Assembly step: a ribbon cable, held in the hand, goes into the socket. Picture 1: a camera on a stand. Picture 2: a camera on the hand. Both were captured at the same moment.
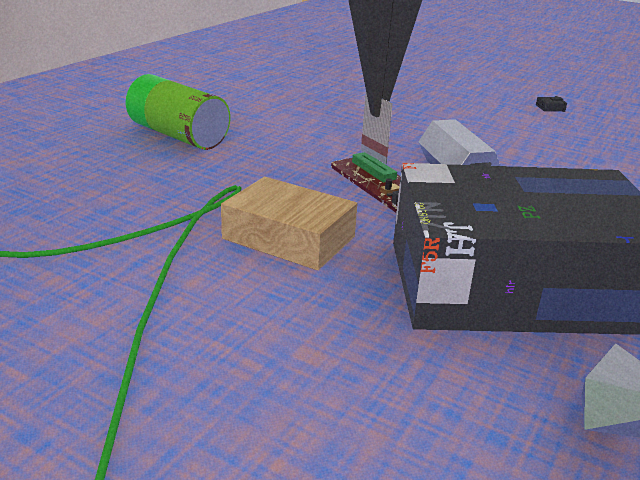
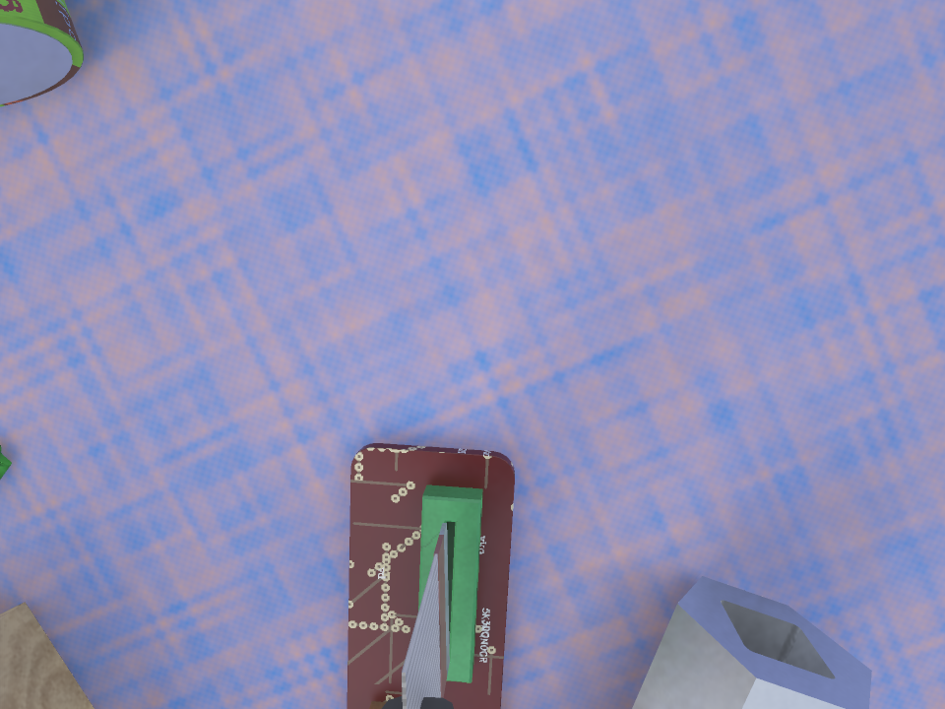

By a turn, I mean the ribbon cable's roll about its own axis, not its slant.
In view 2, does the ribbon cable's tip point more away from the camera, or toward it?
away
